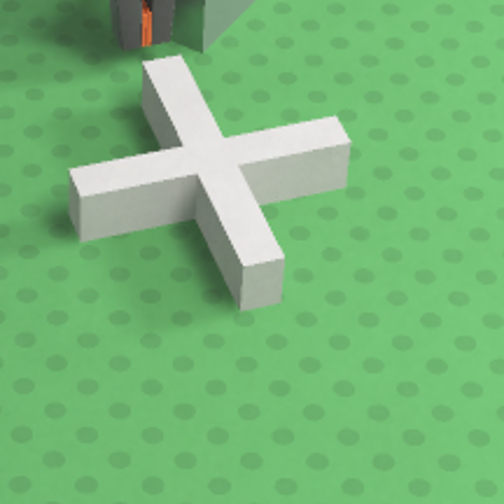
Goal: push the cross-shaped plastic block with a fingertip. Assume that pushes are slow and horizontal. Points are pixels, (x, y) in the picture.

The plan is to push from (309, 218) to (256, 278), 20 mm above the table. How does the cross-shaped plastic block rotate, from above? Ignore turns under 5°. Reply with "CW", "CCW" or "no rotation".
CW
